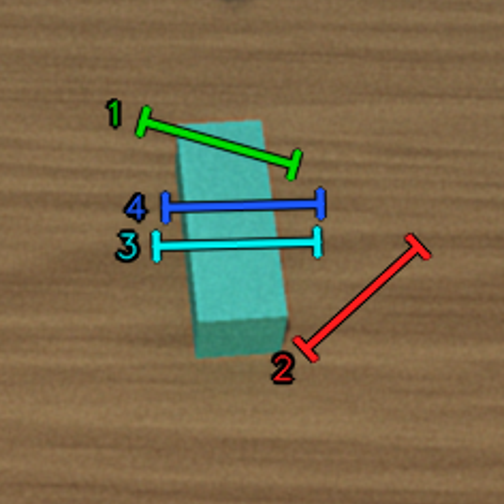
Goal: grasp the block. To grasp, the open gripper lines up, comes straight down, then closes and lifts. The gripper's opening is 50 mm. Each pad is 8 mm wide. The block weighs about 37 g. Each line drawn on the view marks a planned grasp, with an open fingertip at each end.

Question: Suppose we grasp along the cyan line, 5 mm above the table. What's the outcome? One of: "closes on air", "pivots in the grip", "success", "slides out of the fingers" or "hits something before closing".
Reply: success
